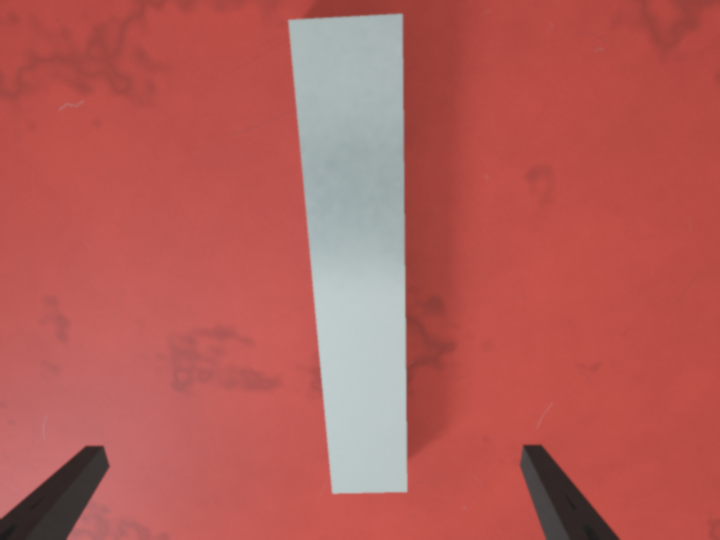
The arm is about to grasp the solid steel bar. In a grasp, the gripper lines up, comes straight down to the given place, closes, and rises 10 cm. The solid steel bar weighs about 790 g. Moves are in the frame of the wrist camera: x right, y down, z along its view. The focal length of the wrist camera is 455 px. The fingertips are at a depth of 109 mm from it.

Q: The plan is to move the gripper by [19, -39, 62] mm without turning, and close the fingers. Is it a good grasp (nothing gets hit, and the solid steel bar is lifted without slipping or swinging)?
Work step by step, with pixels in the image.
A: Open fingertips: [247, 284] and [511, 281]
Their height above the table: 9 mm
Way in: clear.
The fingers overlap it by 7 mm from their tips.
Width at the pads: 32 mm
Once gripped, the pads press on it head-on.
Weight: about 790 g
Center of mass: [360, 294], 6 mm horizontally from the middle of where it's gripped
The pads can hold that.
Answer: Yes

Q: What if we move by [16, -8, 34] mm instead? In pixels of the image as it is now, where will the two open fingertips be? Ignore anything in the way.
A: [218, 386] and [534, 384]

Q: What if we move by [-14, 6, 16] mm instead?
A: [87, 454] and [448, 454]

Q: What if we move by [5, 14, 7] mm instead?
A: [142, 499] and [531, 499]
